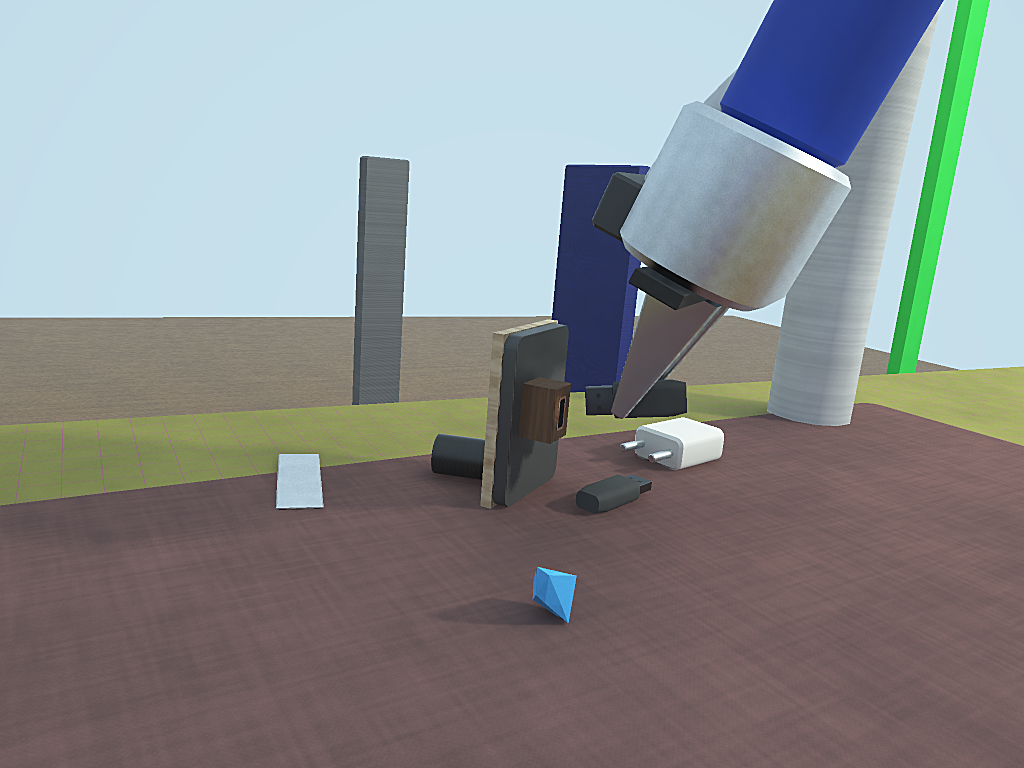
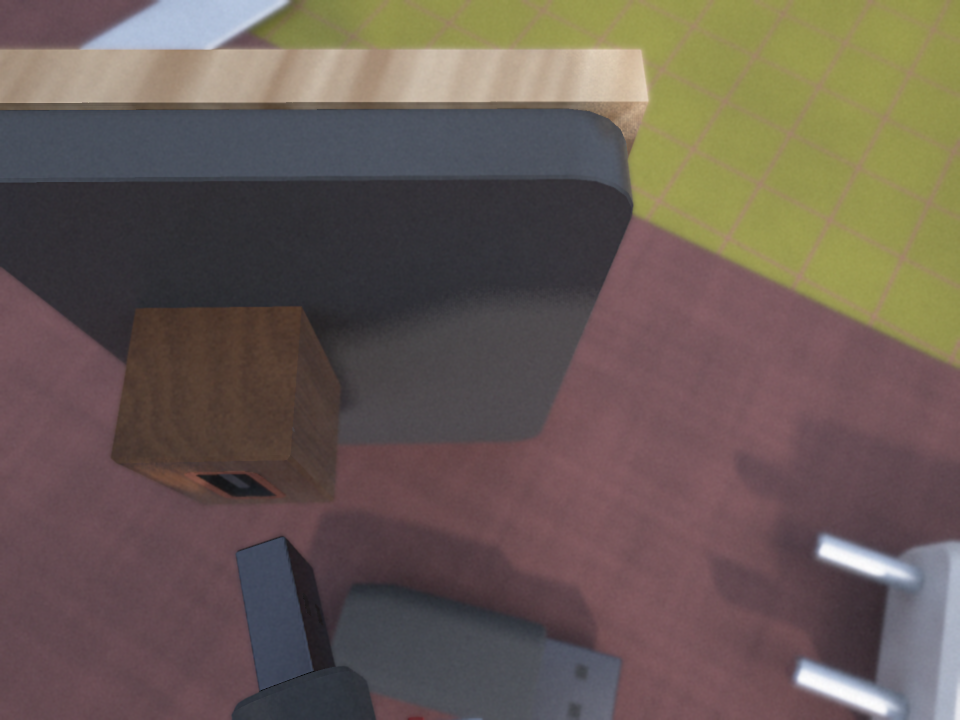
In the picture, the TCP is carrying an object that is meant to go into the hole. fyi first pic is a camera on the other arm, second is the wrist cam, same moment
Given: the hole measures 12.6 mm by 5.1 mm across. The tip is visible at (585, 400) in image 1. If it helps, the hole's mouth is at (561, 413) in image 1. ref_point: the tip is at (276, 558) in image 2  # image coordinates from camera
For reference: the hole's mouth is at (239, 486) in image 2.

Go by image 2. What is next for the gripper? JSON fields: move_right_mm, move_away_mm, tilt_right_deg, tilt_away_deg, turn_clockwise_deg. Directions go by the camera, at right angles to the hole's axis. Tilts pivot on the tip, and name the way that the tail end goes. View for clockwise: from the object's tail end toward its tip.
{"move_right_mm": -4.2, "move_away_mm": 7.3, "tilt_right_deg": -15, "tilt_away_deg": 14, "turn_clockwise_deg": 0}
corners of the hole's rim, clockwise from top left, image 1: (560, 400), (565, 397), (562, 426), (557, 428)
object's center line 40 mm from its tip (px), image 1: (680, 397)
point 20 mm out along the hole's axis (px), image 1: (605, 422)
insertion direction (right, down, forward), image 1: [-0.89, -0.17, 0.42]
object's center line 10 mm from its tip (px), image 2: (298, 666)
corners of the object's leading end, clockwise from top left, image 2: (233, 550), (284, 533), (313, 566), (270, 581)
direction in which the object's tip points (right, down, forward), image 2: [-0.33, -0.82, 0.47]
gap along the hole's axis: 8 mm
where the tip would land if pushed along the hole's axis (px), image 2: (283, 473)
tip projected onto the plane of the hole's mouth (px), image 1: (568, 397)

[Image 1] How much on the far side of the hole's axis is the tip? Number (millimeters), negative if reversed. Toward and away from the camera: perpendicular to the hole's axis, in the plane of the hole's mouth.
+4

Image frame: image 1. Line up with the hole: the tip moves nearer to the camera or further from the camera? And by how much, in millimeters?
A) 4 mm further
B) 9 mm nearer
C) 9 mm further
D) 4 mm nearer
D
